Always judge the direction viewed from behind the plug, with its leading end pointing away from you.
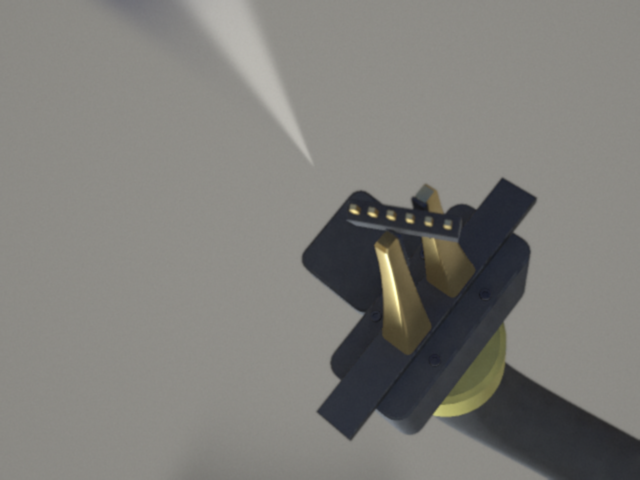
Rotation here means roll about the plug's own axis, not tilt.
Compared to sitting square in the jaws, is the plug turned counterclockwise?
no
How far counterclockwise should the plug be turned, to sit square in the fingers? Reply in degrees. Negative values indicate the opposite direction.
+27
